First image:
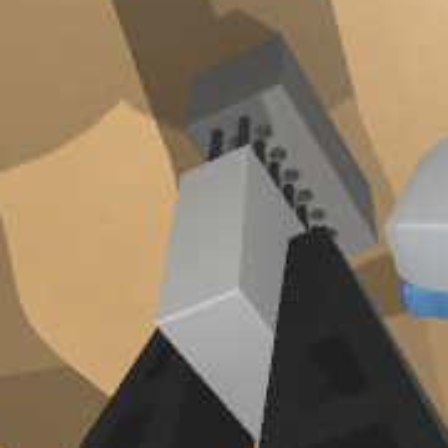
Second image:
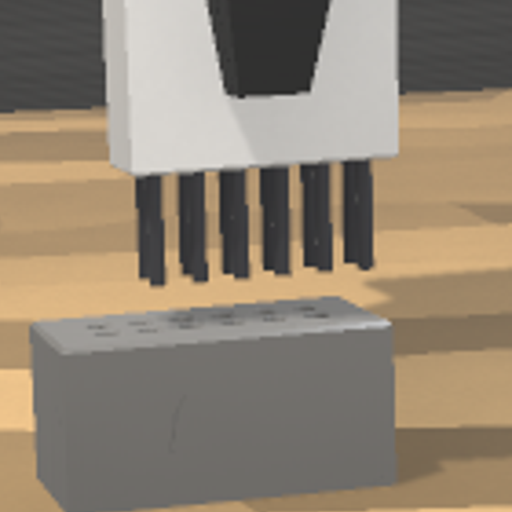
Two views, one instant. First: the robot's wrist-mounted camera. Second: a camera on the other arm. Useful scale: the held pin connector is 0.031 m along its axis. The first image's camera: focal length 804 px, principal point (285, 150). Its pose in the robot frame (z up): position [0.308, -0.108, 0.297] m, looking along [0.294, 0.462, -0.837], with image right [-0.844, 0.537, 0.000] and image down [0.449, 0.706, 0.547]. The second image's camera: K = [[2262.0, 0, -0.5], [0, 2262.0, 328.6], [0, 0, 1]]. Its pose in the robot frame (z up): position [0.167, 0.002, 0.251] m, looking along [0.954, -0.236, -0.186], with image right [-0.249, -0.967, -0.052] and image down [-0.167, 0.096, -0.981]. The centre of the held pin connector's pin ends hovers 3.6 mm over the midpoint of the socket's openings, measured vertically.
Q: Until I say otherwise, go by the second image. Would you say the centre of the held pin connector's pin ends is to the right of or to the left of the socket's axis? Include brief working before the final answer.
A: Tip at (256, 273), socket at (206, 320)
Gap along the axis ≈ 3.6 mm
Pushed straight in, it lands at (257, 316)
Its miss has a component of 50.9 px to the right
Scale that way ≈ 12.25 px/mm
Offset = 50.9 / 12.25 = 4.2 mm
Answer: right
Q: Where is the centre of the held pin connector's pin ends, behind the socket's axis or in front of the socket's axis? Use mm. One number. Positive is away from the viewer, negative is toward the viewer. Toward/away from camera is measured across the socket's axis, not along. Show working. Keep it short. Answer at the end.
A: The second image: tip at (256, 273), socket at (206, 320)
The first image: tip at (268, 183), socket at (285, 191)
Let g be the gap along the axis, d the offset away from the second image's camera, and s the offset to the right in the second image
s ≈ 4.2 mm
In the second image it looks 3.7 mm out along the axis: 0.98 g + 0.19 d = 3.7
In the first image it looks -2.0 mm across the axis (right is positive): -0.98 d - 0.22 s = -2.0
Solving: g = 3.6 mm, d = 1.1 mm
Answer: 1.1
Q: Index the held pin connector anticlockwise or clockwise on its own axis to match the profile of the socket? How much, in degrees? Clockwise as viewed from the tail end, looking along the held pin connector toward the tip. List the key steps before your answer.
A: Across its tip, its midline runs from (152, 282) to (358, 265)
Matched to the socket, that would run from (152, 282) to (358, 265)
So it's rolled about 0°
Answer: 0°
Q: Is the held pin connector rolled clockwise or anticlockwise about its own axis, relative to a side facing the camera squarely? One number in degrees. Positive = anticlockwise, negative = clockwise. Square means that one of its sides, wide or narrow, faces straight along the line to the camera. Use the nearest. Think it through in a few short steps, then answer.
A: Across its tip, its midline runs from (152, 282) to (358, 265)
Square to the camera, that would run from (149, 277) to (364, 270)
So it's rolled about 16° anticlockwise
Answer: 16
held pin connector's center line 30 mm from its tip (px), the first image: (262, 384)
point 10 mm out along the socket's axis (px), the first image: (285, 243)
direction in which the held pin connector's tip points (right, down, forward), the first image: [0.00, -0.55, 0.84]
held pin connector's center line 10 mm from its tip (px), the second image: (252, 152)
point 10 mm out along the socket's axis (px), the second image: (202, 199)
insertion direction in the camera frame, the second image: [0.05, 0.98, 0.19]
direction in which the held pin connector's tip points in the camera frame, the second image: [0.05, 0.98, 0.19]
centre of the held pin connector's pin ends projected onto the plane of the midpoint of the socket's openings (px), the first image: (268, 166)
